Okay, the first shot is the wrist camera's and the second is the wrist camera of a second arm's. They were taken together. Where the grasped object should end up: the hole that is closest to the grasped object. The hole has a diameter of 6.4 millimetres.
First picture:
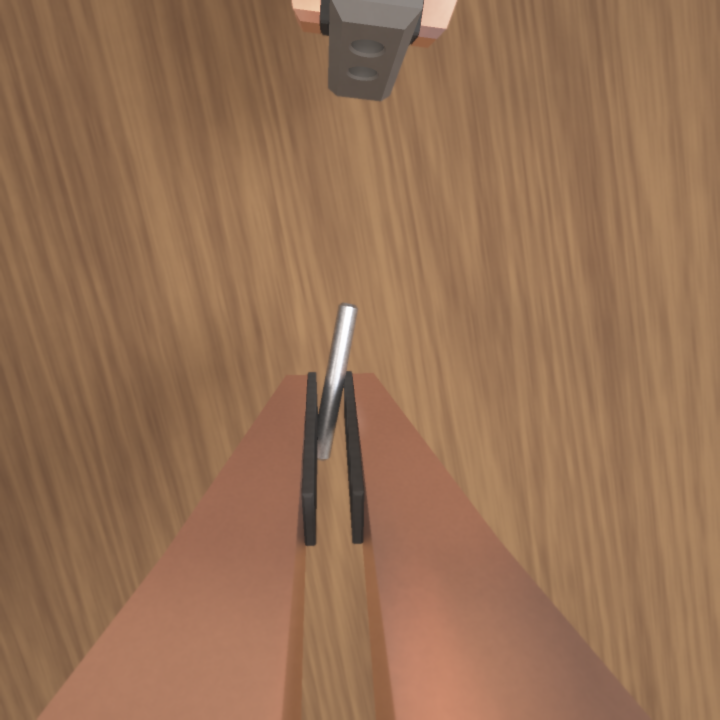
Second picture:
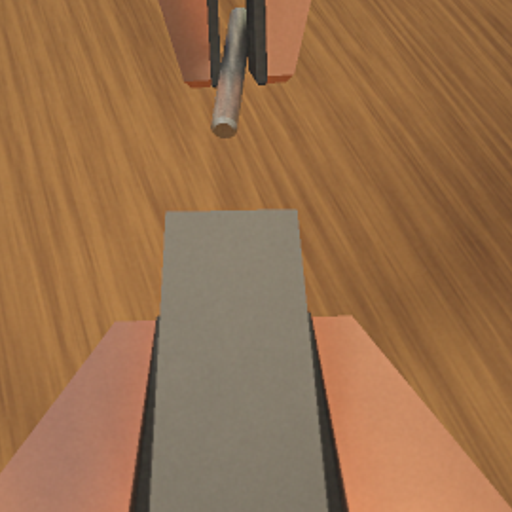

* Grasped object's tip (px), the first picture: (348, 303)
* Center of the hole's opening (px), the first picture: (362, 73)
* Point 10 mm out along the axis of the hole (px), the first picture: (358, 121)
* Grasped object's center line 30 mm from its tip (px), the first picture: (326, 422)
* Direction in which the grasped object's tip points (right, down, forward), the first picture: [0.19, -0.97, -0.12]
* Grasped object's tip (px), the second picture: (223, 130)
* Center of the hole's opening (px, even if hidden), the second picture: (236, 329)
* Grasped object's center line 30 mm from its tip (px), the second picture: (237, 40)
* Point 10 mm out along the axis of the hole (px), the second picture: (235, 281)
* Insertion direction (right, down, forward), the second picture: [0.04, 0.72, -0.69]
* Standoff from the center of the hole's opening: 51.0 mm
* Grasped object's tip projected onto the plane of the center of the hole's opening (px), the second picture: (227, 333)
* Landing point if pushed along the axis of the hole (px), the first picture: (368, 76)
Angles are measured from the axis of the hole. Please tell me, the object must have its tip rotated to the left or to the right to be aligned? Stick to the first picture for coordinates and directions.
To the left.
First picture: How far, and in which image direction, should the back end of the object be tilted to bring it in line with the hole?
6° to the right
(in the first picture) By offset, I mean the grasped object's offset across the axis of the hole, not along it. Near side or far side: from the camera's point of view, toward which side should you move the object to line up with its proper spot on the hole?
Near side
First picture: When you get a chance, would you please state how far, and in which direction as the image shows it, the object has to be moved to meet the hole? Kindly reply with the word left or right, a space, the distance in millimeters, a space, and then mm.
left 1.3 mm
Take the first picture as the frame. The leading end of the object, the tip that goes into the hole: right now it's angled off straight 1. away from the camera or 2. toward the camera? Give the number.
1
